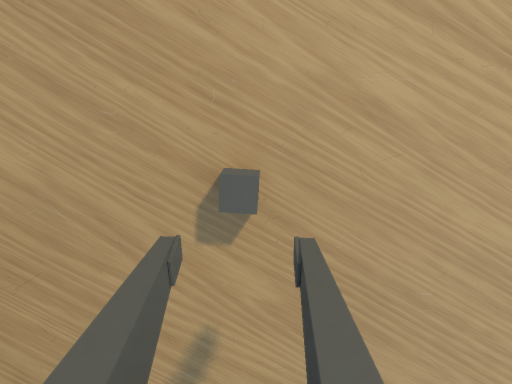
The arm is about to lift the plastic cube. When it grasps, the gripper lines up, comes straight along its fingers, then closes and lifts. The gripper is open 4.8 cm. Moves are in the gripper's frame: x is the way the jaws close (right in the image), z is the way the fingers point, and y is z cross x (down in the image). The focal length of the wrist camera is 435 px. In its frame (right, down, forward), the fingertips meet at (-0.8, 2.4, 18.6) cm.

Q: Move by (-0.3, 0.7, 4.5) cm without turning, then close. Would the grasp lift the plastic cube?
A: Yes.
